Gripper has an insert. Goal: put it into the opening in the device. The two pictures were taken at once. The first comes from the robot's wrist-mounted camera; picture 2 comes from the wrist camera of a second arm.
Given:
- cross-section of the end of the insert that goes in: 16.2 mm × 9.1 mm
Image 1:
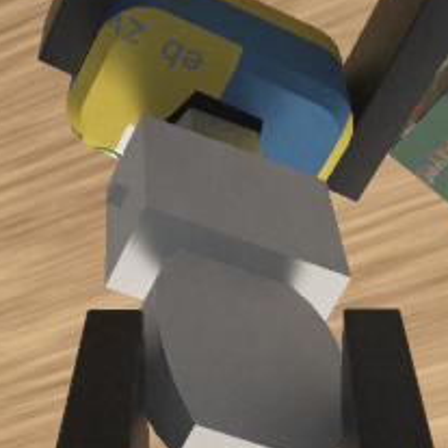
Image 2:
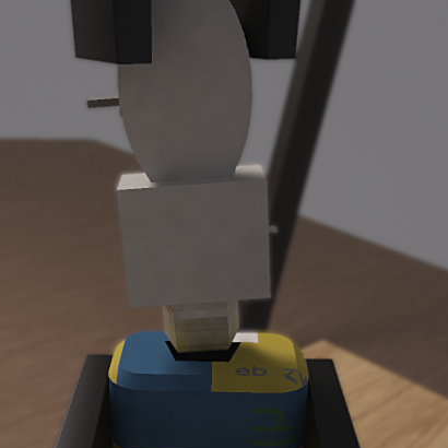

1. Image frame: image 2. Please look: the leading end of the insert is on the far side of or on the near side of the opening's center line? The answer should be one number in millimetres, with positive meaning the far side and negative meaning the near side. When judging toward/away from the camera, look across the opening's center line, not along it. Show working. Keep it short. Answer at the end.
Image 2: tip at [202, 342], opening at [202, 351]
Image 1: tip at [211, 143], opening at [215, 130]
Let g be the gap along the axis, d the offset away from image 2's camera, and s the offset to the right in image 2
s ≈ 0.0 mm
In image 2 it looks 1.9 mm out along the axis: 0.89 g + 0.45 d = 1.9
In image 1 it looks 1.9 mm out along the axis: 0.45 g + 0.8 d - 0.39 s = 1.9
Solving: g = 1.3 mm, d = 1.6 mm
Answer: 1.6
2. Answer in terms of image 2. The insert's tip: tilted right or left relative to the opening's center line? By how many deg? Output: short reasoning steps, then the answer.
Tip at [202, 342]
50 mm back along its center line: [185, 98]
If it were straight, that would be at [205, 98]
The difference has a component of 19.7 px left
At about 5.41 px/mm, that's 19.7 / 5.41 = 3.6 mm
Its rear end leans asin(3.6 / 50) = 4° that way, so its tip points right
Answer: right, 4 degrees
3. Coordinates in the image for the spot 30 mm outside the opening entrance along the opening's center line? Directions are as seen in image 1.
[215, 237]
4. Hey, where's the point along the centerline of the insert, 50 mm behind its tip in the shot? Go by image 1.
[237, 354]
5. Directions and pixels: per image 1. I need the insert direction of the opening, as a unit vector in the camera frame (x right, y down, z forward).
[0.02, -0.46, 0.89]
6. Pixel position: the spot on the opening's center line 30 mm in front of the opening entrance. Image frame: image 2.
[204, 212]
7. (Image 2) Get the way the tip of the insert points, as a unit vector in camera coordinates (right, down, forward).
[0.08, 0.92, 0.38]
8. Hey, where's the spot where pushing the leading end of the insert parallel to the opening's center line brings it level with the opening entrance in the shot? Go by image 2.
[202, 347]
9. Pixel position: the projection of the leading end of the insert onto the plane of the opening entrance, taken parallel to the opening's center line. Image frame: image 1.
[211, 139]
